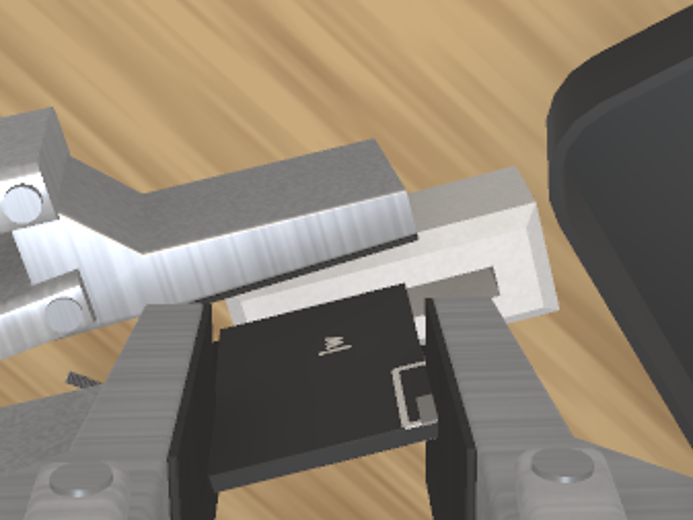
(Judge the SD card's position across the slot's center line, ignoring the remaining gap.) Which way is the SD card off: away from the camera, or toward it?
toward

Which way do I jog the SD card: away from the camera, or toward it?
away

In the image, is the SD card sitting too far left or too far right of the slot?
Left

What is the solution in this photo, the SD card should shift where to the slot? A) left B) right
B

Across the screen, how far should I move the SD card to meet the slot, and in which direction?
10.9 mm to the right

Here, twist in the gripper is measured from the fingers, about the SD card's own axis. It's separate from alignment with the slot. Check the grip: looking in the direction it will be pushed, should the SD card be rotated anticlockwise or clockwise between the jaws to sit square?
It should be rotated clockwise between the jaws.

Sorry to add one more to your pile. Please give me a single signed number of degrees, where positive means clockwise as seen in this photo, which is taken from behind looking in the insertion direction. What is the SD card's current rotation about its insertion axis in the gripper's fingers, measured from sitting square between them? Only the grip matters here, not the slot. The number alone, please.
-13.3

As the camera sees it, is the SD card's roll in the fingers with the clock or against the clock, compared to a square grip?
against the clock
